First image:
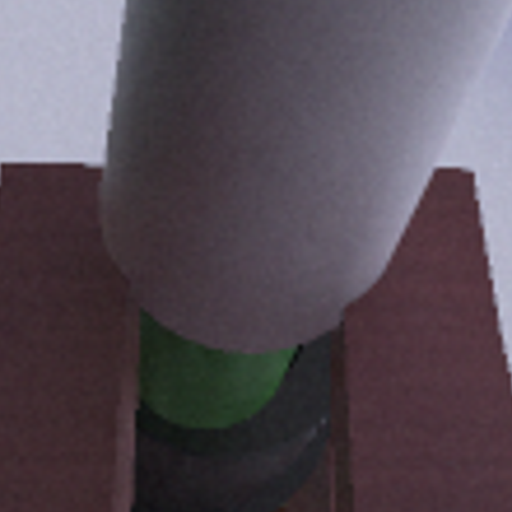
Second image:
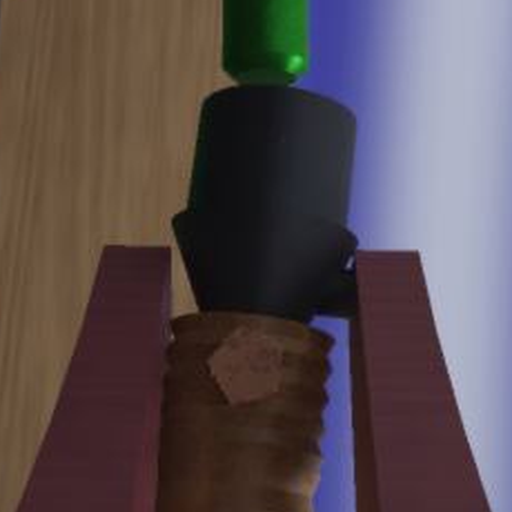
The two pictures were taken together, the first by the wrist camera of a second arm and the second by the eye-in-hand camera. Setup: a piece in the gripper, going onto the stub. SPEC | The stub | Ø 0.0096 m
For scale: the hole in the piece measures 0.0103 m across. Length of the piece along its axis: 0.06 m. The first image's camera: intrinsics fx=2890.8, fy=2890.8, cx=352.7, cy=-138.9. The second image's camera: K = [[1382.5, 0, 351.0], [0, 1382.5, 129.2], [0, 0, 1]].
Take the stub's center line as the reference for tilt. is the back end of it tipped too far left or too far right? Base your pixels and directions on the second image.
left

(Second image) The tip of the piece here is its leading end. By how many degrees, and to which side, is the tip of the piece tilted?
6.5° to the right

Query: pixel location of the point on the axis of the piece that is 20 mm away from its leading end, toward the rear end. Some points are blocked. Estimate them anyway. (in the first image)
[167, 405]

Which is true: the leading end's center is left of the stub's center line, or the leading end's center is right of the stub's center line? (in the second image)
Right

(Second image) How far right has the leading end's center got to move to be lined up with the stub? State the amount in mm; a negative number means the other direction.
-1.6

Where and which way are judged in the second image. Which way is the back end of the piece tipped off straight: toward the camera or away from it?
The back end is tipped toward the camera.

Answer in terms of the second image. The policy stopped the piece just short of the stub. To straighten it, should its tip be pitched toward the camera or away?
Its tip should be pitched toward the camera.

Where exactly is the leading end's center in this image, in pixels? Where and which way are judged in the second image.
[279, 114]

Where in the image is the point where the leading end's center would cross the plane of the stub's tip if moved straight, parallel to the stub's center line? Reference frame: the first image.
[226, 302]

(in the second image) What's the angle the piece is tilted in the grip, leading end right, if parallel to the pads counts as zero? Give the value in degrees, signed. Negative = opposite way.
+5.5

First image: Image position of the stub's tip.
[204, 352]

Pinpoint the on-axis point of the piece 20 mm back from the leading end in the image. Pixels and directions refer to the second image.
[258, 289]

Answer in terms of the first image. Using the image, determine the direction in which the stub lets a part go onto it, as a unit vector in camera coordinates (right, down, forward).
[0.12, -0.39, -0.92]

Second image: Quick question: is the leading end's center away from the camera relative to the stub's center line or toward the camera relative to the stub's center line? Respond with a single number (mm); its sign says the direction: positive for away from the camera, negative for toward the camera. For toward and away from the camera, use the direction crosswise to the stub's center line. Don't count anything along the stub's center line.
+2.8

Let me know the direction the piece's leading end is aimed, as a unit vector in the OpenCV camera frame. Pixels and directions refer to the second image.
[0.10, -0.93, 0.36]

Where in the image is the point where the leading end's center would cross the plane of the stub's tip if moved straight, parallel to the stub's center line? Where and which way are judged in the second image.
[279, 88]

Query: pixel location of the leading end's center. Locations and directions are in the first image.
[222, 315]

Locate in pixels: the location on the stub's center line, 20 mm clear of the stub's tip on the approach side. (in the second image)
[264, 257]

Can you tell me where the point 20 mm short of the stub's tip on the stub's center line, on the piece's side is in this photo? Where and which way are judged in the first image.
[182, 423]

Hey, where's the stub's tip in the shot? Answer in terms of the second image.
[265, 79]

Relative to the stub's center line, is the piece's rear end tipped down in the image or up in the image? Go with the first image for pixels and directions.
Down

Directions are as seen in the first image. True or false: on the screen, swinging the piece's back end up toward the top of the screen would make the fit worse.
False
